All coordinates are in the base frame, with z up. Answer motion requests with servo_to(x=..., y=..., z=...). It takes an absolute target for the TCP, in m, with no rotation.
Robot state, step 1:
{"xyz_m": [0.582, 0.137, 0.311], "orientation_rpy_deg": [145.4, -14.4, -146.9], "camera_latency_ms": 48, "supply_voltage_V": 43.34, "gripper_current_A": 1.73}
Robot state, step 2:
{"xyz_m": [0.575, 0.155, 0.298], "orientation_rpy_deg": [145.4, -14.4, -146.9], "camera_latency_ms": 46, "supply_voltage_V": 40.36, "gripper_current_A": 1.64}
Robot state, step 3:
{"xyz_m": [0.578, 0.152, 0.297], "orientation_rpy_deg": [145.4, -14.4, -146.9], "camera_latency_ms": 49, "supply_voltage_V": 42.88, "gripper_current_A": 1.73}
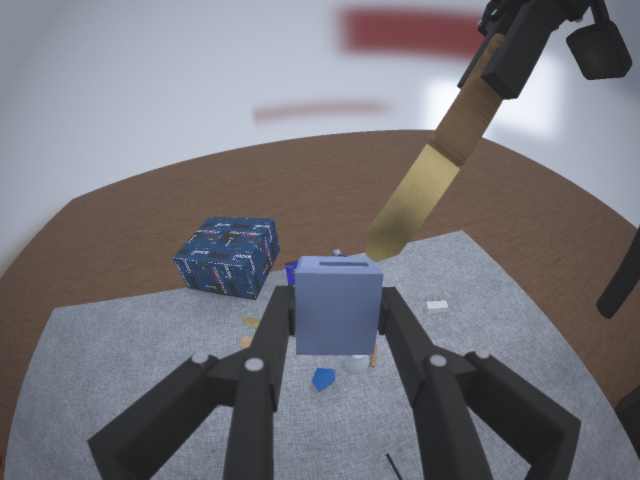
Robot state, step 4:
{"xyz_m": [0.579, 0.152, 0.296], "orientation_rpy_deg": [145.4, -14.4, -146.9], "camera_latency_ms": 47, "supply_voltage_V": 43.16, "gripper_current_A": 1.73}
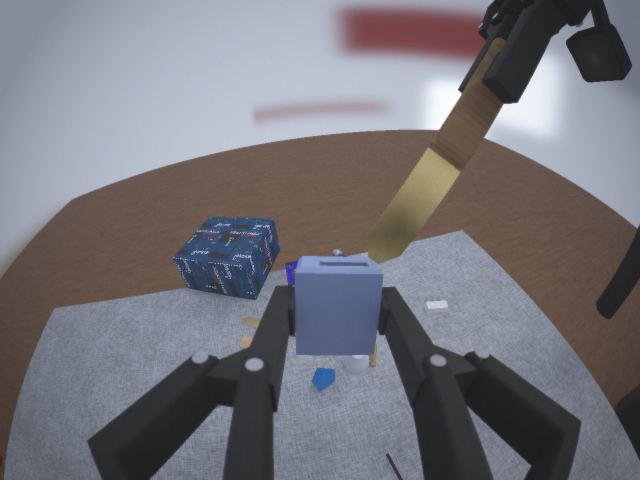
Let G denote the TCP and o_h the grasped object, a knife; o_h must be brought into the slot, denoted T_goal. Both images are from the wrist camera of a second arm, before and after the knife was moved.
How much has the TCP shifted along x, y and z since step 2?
[0.004, -0.003, -0.002]

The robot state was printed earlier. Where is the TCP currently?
[0.579, 0.152, 0.296]

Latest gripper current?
1.73 A
